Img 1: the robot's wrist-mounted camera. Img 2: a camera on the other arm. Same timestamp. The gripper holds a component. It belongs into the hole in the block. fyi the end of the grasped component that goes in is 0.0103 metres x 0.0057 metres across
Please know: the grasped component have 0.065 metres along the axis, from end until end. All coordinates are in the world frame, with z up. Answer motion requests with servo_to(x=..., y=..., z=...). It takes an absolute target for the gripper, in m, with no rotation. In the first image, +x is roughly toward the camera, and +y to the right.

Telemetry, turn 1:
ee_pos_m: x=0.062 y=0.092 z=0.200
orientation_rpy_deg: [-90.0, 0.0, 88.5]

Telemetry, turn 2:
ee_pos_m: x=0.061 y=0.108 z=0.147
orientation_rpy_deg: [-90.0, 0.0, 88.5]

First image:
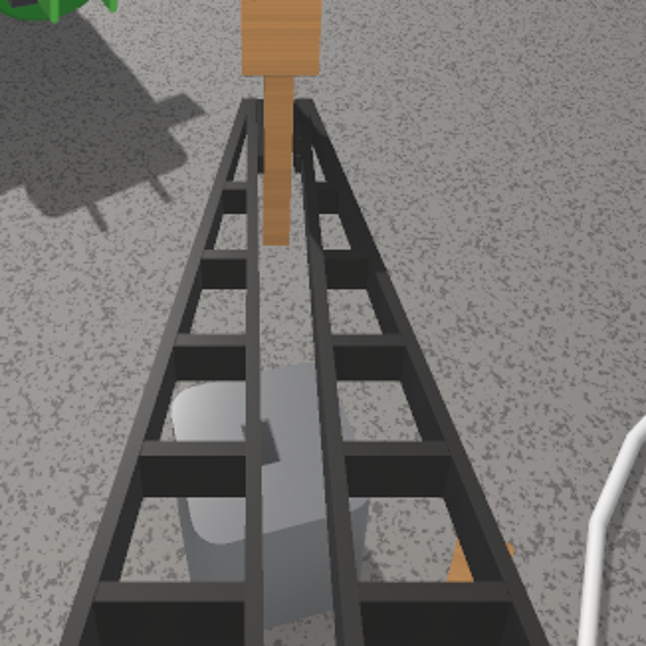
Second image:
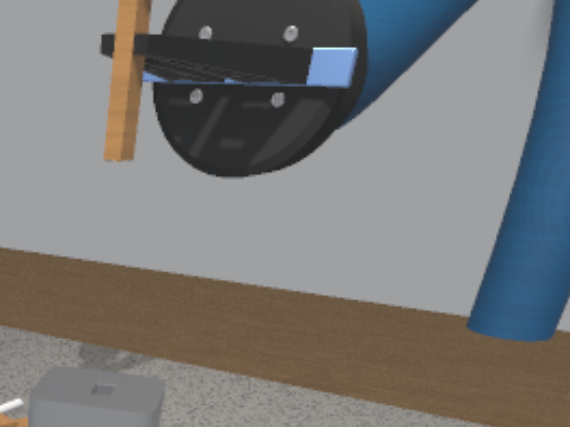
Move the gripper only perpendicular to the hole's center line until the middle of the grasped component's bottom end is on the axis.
servo_to(x=0.062, y=0.105, z=0.147)
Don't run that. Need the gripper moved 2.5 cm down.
servo_to(x=0.061, y=0.108, z=0.122)
